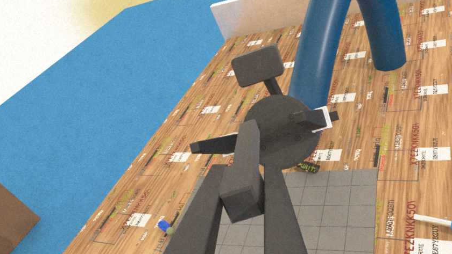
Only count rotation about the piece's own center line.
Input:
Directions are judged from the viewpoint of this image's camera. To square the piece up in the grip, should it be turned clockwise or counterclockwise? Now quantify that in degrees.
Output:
20° clockwise
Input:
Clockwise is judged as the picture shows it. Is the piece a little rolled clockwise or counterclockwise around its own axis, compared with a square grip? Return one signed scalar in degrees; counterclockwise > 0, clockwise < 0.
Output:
20
